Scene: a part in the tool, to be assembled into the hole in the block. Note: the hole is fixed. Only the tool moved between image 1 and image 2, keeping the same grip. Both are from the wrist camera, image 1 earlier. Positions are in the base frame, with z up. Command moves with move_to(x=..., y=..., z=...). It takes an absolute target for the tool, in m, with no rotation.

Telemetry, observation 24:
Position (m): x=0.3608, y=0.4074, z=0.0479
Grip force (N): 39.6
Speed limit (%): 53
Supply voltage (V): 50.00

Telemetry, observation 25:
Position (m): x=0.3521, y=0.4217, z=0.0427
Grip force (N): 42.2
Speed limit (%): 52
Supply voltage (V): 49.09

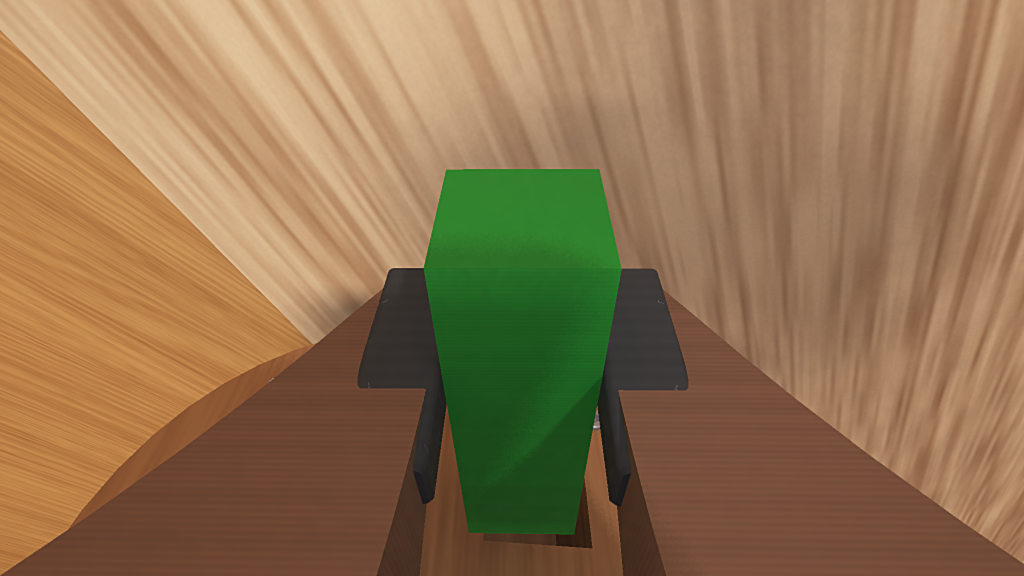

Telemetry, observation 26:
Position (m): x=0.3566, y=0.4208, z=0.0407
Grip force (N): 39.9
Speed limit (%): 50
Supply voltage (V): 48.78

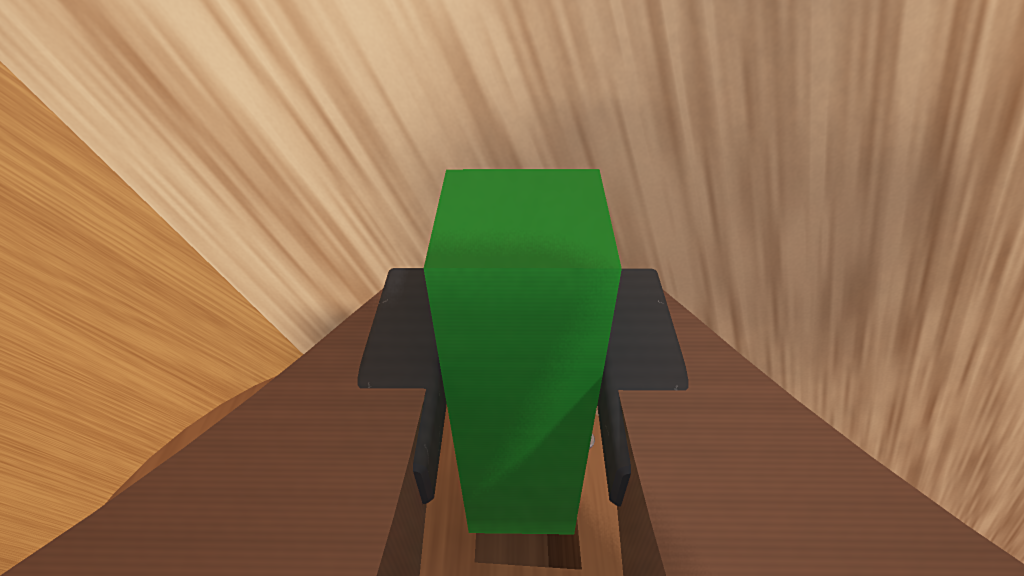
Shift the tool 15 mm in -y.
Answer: move_to(x=0.3566, y=0.4058, z=0.0407)

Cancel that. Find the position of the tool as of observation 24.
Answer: x=0.3608, y=0.4074, z=0.0479
